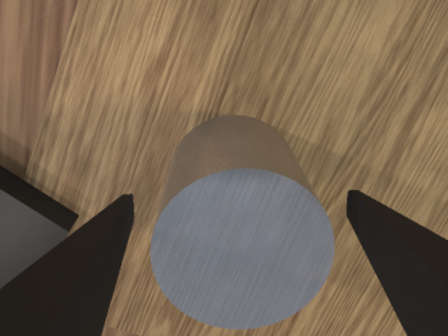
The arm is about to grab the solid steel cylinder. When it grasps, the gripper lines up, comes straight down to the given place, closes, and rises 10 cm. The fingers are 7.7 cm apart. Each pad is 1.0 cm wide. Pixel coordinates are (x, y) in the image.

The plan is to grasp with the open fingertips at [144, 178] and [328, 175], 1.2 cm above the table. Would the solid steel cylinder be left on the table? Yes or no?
No
